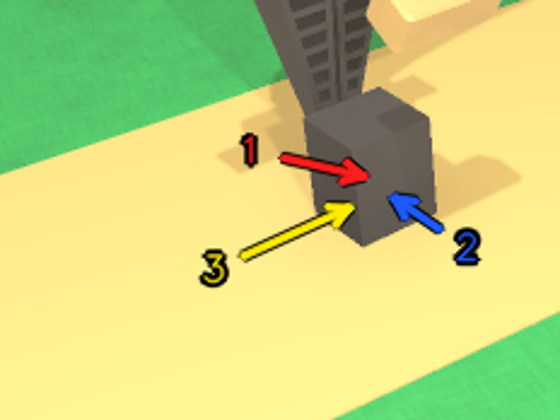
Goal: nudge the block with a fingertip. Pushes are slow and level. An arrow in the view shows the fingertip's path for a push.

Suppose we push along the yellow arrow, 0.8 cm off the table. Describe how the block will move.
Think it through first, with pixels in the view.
The push goes from (243, 255) to (349, 207).
In the view, it goes mostly right.
The center of mass is at (371, 166). Projected to the push's height, it's at (374, 197).
The push's line passes through the center of mass.
Pushing right, through the center of mass, slides it with almost no turn.
Answer: It slides along with almost no turn.
